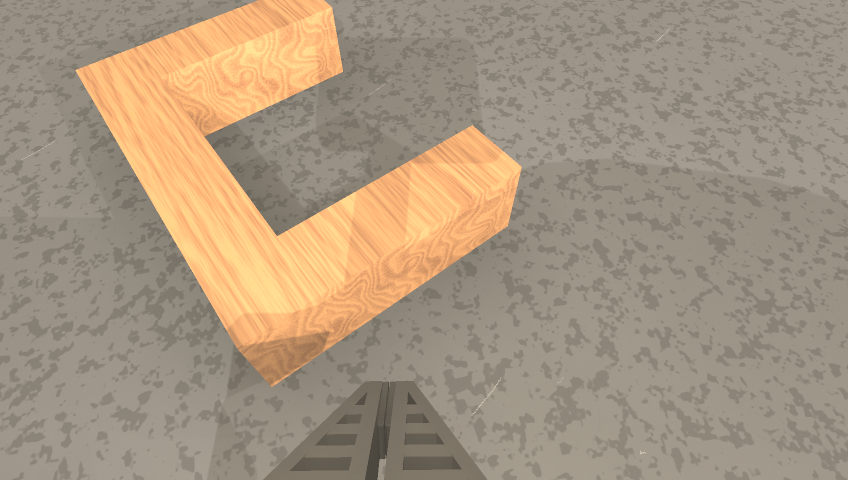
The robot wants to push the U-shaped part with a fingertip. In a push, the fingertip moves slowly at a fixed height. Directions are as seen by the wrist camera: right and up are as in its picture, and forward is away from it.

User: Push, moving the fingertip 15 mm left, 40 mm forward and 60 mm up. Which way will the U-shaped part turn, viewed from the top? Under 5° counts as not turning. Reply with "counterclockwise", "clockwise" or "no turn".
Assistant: counterclockwise

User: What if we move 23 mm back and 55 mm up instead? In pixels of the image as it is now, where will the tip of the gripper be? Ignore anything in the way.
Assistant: [382, 186]

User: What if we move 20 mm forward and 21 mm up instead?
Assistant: [394, 308]
